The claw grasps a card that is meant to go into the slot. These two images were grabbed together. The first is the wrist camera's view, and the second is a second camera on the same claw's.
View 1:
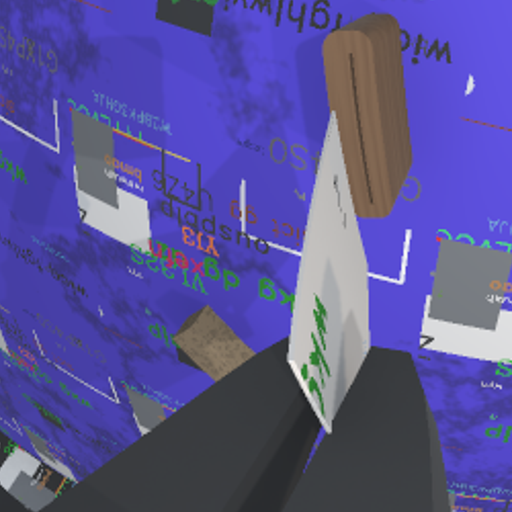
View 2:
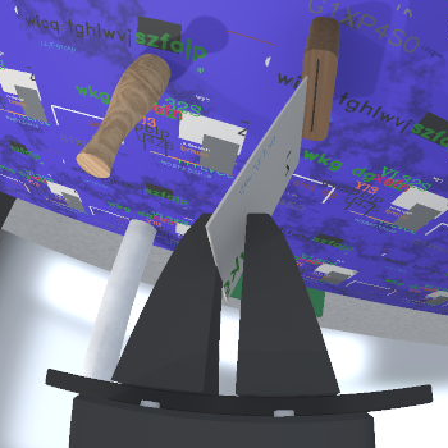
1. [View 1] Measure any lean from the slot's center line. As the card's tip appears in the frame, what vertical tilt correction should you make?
Tip tilted down

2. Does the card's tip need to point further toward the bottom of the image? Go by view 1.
Yes

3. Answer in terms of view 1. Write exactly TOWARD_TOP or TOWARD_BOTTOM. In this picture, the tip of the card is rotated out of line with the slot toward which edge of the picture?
TOWARD_TOP

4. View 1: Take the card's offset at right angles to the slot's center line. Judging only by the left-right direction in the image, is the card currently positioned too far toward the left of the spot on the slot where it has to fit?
No

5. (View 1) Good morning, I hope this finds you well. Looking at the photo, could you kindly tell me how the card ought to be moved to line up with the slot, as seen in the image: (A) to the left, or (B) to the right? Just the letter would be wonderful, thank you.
A

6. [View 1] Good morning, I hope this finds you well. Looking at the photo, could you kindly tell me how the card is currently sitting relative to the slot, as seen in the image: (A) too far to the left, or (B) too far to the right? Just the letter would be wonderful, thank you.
B

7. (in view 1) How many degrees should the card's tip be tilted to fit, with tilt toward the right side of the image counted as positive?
12°

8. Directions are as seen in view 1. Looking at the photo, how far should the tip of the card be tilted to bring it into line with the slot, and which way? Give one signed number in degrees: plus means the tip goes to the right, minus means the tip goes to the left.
12°

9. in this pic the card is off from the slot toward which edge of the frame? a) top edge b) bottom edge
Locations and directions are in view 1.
b
